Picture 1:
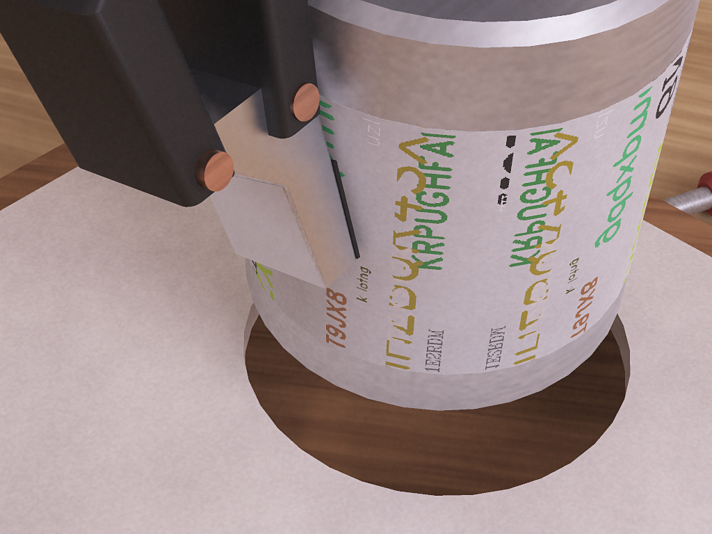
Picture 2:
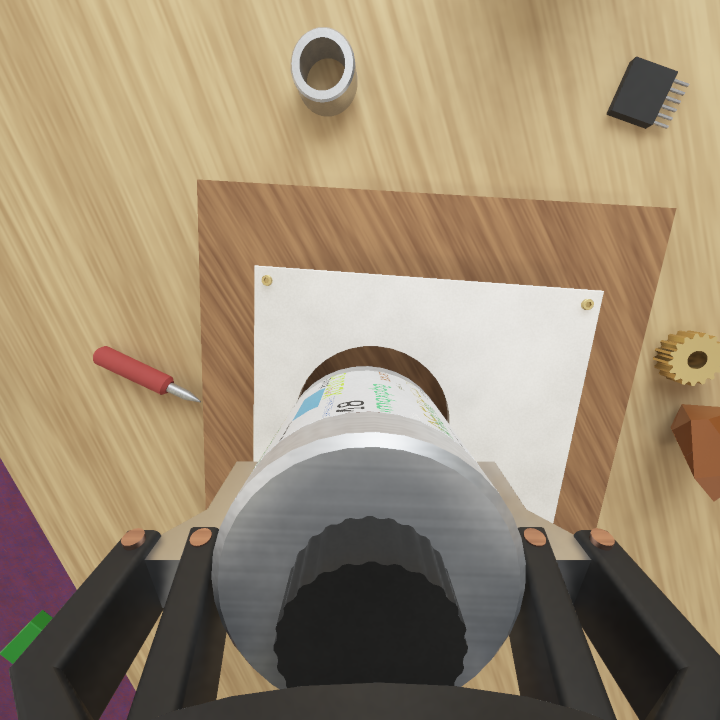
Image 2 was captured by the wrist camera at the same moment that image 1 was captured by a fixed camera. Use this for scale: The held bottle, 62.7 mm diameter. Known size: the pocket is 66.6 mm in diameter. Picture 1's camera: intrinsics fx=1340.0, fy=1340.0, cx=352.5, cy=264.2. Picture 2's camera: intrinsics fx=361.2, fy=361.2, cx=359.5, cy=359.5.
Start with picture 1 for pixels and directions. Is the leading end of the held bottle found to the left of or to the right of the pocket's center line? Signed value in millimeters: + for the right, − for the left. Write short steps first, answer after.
Leading end at x=433, y=264, pocket at x=436, y=340
Gap along the axis ≈ 14.5 mm
Pushed straight in, it lands at x=428, y=324
Its miss has a component of 9.0 px to the left
Scale that way ≈ 5.77 px/mm
Offset = 9.0 / 5.77 = 1.6 mm
Answer: -1.6

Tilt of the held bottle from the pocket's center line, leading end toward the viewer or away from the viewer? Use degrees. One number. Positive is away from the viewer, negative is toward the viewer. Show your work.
Leading end at x=433, y=264
50 mm back along its center line: x=456, y=25
If it were straight, that would be at x=454, y=6
The difference has a component of 18.0 px toward the viewer
At about 3.86 px/mm, that's 18.0 / 3.86 = 4.7 mm
Its back end leans asin(4.7 / 50) = 5° that way, so its leading end points away from the viewer
Answer: 5

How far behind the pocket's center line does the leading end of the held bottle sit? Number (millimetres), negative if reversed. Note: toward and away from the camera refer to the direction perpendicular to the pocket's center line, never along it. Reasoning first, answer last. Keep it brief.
Picture 1: leading end at x=433, y=264, pocket at x=436, y=340
Picture 2: leading end at x=364, y=443, pocket at x=371, y=421
Let g be the gap along the axis, d the offset away from picture 1's camera, and s the offset to the right in picture 1
s ≈ -1.6 mm
In picture 1 it looks 12.6 mm out along the axis: 0.69 g + 0.72 d = 12.6
In picture 2 it looks -1.8 mm across the axis (right is positive): -0.78 d - 0.62 s = -1.8
Solving: g = 14.5 mm, d = 3.6 mm
Answer: 3.6

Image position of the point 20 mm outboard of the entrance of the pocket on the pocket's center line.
x=443, y=254

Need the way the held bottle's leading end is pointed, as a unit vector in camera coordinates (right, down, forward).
[-0.02, 0.66, 0.75]

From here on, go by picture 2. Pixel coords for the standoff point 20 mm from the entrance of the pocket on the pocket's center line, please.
x=369, y=441

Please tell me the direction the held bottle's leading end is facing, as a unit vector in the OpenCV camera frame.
[0.00, -0.16, 0.99]

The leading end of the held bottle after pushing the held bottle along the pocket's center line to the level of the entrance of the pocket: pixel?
x=366, y=428

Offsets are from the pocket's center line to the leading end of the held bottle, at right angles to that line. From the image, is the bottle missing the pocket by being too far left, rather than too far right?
Yes

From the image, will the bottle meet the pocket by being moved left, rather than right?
No
